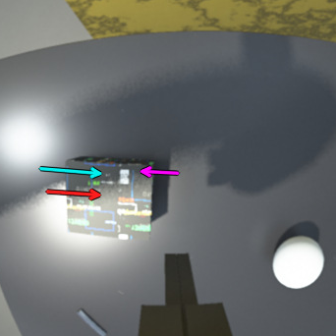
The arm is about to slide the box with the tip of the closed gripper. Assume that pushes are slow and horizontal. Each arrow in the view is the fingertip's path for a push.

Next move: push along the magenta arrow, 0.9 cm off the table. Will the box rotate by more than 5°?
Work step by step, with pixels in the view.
The push goes from [177, 173] to [142, 171].
In the view, it goes mostly left.
The center of mass is at [111, 195]. Projected to the push's height, it's at [114, 192].
The push's line passes above the center of mass.
Pushing left, above the center of mass, turns it counterclockwise.
Answer: Yes
